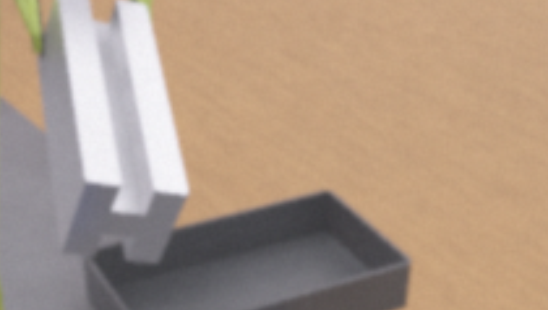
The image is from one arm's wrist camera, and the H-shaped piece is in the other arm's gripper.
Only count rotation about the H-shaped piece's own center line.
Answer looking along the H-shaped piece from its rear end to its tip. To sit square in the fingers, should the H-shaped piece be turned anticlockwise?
No

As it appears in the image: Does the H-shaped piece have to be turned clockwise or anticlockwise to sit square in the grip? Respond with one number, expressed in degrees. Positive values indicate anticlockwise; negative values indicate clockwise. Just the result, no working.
12
